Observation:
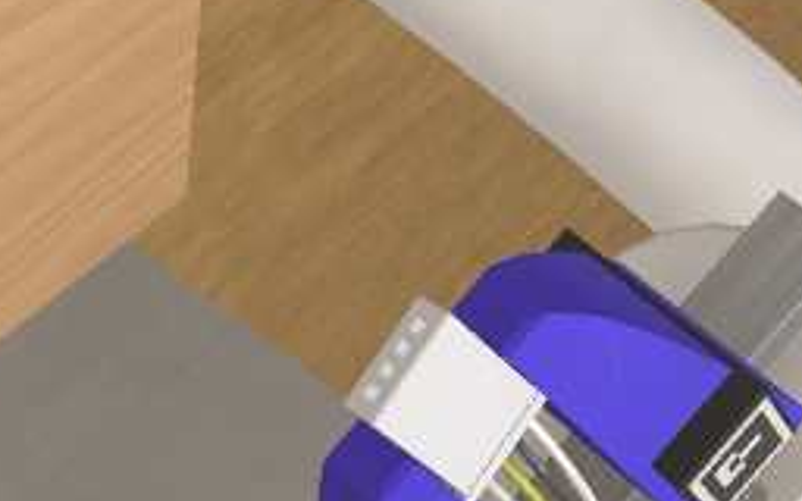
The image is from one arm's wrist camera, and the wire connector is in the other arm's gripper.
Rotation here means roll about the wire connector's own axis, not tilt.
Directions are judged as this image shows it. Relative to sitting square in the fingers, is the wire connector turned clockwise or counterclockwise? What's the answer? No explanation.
Counterclockwise
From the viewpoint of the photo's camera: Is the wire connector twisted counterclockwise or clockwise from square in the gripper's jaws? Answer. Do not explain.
Counterclockwise
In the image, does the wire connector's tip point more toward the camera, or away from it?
Toward
